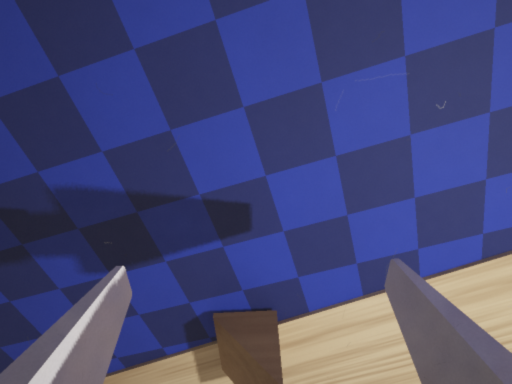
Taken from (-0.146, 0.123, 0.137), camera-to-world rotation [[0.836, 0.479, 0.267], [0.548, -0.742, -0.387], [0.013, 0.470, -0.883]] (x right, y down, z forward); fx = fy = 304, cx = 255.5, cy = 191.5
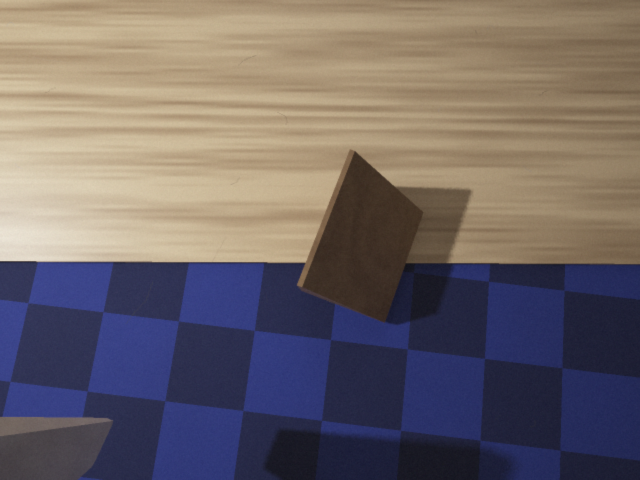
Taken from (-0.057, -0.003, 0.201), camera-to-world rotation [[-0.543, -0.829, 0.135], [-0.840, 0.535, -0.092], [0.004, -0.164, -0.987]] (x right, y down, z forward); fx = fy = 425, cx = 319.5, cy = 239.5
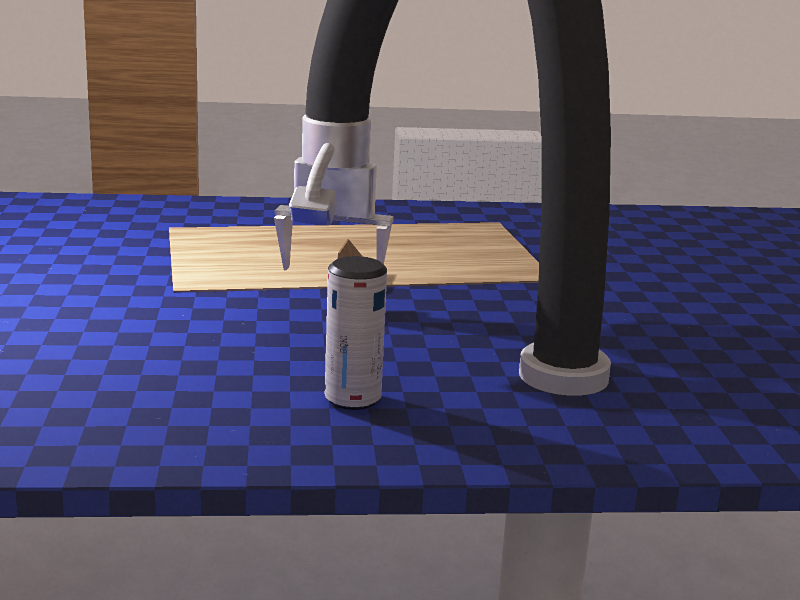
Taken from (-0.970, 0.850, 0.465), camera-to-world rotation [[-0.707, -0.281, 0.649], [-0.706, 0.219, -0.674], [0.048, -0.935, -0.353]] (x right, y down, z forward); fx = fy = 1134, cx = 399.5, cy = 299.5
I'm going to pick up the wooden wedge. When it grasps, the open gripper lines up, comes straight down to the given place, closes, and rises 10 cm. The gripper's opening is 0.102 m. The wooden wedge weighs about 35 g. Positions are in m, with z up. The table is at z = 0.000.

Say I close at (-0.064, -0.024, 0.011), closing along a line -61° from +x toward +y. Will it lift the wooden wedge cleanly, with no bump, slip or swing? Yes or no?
Yes
